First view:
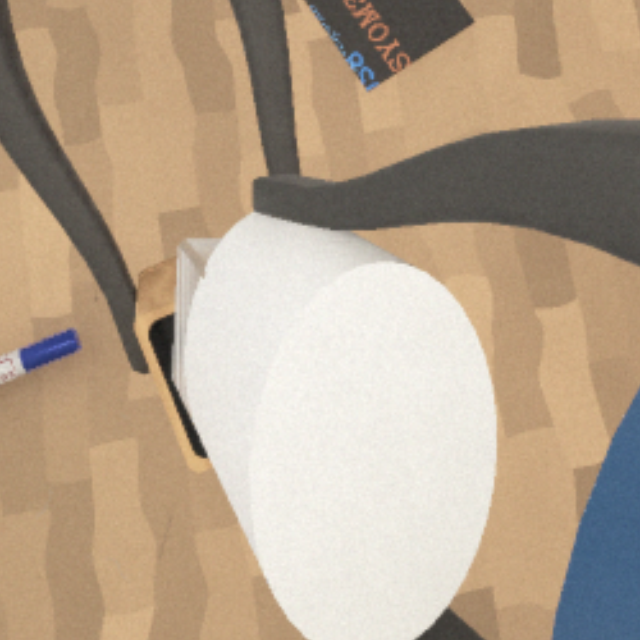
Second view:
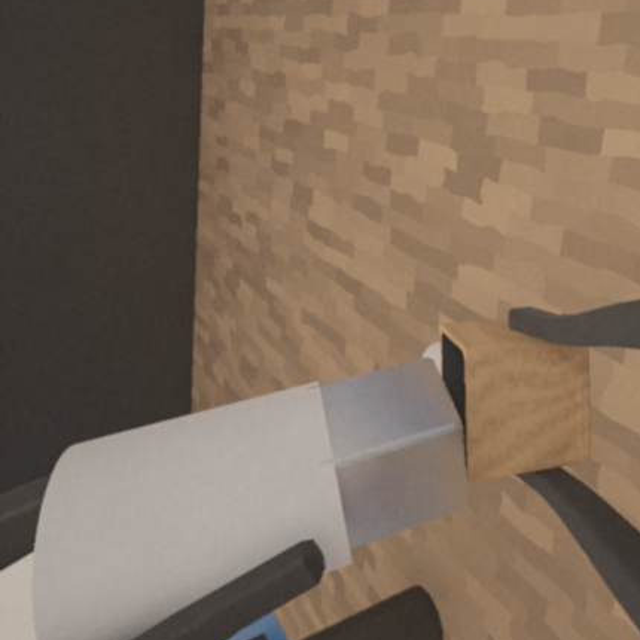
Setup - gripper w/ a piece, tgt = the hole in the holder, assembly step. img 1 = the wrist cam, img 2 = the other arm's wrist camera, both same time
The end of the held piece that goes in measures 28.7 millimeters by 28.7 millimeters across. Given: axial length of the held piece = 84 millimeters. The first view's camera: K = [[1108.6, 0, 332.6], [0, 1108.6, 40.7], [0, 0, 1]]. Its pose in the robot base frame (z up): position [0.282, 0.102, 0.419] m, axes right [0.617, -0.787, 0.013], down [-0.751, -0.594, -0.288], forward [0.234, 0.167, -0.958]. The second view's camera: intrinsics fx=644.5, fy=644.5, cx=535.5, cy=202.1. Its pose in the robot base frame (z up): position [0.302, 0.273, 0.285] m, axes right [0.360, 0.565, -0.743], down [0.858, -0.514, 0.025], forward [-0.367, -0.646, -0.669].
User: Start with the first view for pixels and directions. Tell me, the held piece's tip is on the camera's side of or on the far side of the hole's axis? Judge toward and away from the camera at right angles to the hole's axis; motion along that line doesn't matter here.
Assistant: camera's side
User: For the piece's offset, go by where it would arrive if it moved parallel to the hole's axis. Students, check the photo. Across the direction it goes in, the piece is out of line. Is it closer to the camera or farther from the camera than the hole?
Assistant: Closer
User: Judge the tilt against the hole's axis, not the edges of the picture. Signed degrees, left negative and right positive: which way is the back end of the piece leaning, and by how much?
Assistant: +8°
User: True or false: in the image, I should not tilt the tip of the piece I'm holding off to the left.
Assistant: True
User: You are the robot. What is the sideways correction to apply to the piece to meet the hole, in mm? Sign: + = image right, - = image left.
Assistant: -2.7 mm
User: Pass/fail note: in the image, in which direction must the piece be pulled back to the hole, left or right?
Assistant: Left
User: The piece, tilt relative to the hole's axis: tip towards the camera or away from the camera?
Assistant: away
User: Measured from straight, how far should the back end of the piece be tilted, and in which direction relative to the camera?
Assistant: 3°, away from the camera
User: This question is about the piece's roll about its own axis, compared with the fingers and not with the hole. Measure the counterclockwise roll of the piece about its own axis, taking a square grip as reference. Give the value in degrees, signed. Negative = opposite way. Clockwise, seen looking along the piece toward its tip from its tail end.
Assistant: -6
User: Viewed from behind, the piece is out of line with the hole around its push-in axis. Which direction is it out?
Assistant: Clockwise
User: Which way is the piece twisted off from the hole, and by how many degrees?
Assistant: Clockwise, 23°
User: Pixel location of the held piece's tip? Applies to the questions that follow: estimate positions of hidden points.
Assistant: (245, 309)
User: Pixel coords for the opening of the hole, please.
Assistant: (243, 365)
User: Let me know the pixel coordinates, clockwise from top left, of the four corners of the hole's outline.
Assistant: (143, 324), (289, 266), (341, 404), (197, 463)
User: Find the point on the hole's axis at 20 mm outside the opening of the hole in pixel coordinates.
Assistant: (251, 404)
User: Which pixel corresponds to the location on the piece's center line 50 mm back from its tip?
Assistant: (309, 382)
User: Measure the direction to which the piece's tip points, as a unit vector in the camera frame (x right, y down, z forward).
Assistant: [-0.28, 0.00, 0.96]
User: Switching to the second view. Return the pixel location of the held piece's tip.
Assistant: (449, 429)
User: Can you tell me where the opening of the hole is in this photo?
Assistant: (453, 396)
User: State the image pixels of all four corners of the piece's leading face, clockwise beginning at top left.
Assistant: (432, 356), (462, 424), (468, 506), (438, 432)
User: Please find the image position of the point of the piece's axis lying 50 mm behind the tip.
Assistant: (241, 492)
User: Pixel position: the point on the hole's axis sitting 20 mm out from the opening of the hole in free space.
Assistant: (380, 405)
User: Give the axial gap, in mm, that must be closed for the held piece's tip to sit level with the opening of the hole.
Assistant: 3.7 mm
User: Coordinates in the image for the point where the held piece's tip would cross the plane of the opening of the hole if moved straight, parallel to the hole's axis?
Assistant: (463, 427)
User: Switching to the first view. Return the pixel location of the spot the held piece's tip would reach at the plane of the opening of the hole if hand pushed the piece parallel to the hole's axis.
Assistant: (244, 303)
